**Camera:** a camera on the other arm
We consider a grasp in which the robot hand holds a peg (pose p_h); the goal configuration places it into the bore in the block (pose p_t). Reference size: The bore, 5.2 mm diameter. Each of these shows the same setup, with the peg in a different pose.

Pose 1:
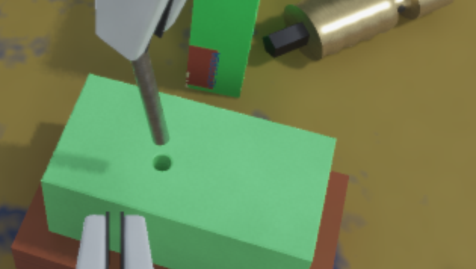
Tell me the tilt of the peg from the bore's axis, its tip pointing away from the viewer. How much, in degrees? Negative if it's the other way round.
-7

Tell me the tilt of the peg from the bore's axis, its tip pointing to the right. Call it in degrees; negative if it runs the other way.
+12

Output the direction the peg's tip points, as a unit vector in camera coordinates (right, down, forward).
[0.22, 0.72, 0.66]

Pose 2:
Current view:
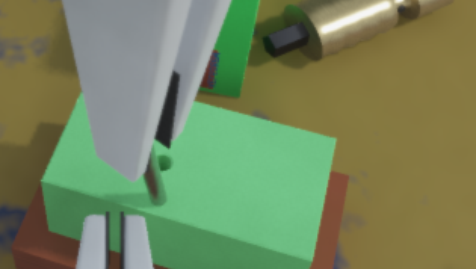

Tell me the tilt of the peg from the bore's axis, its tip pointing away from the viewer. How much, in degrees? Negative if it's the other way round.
+9

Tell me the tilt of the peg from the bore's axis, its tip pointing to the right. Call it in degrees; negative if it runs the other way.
+7

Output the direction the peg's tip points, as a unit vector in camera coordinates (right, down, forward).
[0.16, 0.50, 0.85]

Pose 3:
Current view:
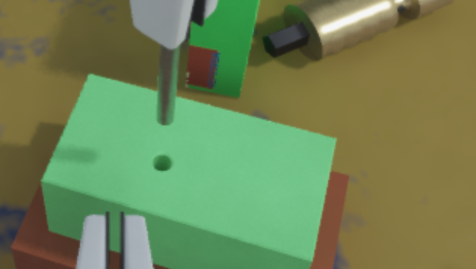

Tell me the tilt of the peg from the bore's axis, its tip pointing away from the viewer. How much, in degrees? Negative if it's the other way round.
0

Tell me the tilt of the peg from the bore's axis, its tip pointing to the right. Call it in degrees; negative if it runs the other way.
0

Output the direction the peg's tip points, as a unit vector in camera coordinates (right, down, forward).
[0.02, 0.63, 0.78]

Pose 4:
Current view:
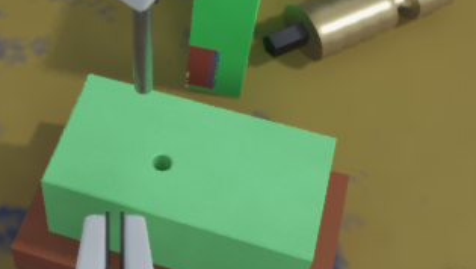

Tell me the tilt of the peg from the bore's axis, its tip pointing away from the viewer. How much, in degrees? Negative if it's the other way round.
0

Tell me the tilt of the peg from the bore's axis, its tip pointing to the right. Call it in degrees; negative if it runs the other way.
+1

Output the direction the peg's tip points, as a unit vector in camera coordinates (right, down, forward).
[0.04, 0.63, 0.77]

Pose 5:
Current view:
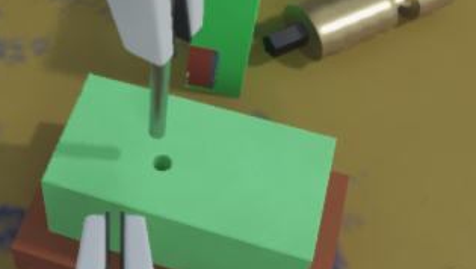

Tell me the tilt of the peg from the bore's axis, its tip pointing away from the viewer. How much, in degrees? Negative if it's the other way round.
0

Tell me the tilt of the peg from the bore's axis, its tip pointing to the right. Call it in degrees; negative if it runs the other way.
0

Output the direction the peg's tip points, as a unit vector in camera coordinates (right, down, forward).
[0.02, 0.63, 0.78]

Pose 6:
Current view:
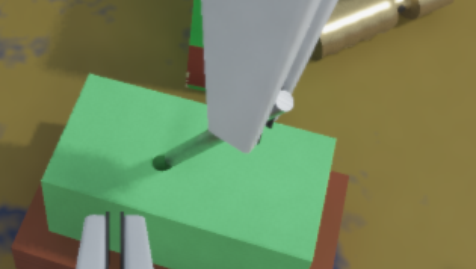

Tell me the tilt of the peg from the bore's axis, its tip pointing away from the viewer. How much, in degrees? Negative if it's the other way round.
+15

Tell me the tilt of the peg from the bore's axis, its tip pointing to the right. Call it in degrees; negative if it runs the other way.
-24

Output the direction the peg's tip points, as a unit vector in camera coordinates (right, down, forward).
[-0.36, 0.33, 0.87]
